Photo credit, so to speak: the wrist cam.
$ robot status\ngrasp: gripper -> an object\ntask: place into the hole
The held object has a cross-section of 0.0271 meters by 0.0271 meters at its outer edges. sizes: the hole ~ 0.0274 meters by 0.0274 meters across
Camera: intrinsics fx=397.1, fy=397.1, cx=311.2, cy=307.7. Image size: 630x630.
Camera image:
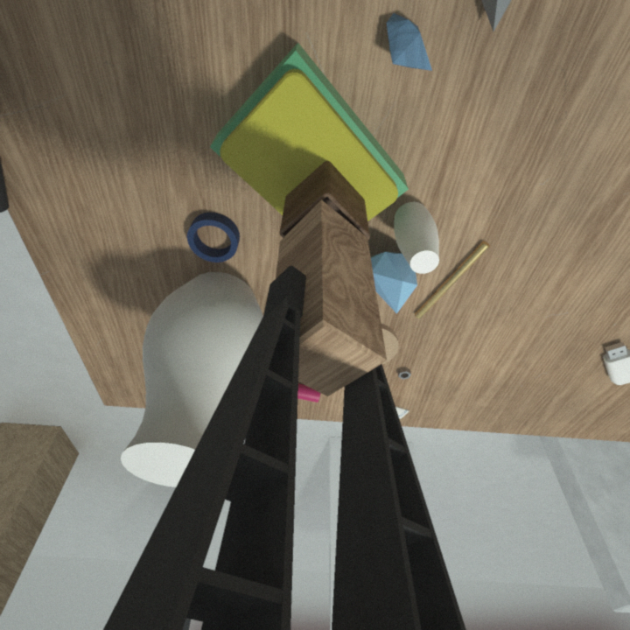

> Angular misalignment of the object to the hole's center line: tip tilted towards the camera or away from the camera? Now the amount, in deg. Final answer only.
Towards, 1°
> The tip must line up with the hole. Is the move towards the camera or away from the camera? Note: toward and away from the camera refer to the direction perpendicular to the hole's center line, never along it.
Away
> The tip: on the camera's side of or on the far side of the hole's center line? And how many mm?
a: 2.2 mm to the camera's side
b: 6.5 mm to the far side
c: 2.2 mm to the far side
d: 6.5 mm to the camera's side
a
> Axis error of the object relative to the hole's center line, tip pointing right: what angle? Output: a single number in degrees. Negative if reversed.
-1
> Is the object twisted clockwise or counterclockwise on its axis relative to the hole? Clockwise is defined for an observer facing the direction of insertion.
Counterclockwise
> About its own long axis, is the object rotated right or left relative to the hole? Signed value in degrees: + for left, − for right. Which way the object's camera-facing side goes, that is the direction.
+5
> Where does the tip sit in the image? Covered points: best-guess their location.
(323, 238)
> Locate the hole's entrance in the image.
(324, 235)
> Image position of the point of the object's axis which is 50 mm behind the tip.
(324, 319)
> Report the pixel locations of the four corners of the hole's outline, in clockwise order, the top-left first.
(281, 233), (327, 196), (367, 237), (322, 269)
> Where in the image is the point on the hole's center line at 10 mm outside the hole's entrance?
(324, 248)
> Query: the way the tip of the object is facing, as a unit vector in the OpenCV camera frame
[0.01, -0.69, 0.72]
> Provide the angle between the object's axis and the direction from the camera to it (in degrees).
34°
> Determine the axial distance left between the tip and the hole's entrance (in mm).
5.4 mm
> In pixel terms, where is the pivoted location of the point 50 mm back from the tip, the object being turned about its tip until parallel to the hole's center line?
(321, 317)
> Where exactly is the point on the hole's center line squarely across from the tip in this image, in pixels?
(324, 242)
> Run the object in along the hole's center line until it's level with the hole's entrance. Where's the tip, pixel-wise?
(323, 231)
